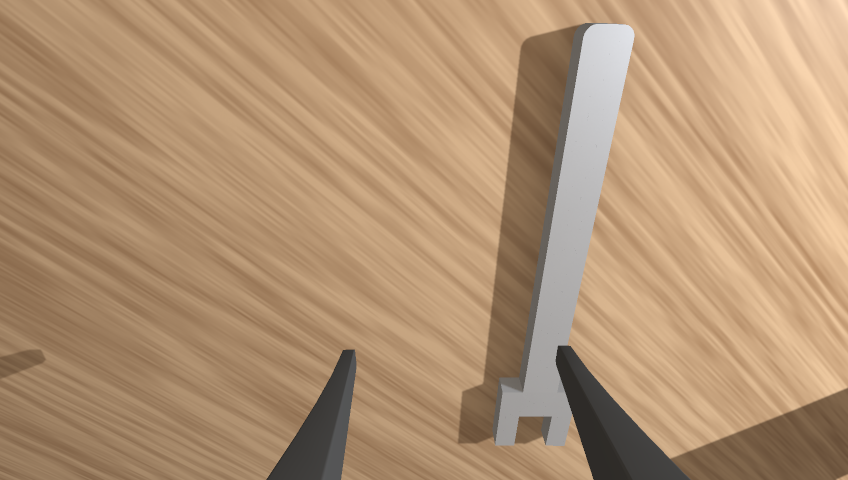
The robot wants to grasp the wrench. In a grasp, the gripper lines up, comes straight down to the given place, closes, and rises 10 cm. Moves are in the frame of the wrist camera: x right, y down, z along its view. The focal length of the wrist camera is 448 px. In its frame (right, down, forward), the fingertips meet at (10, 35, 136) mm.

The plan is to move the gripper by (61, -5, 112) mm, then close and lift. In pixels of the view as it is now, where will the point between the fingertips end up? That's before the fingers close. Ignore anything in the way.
(551, 294)

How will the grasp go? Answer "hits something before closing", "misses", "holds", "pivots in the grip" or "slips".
holds
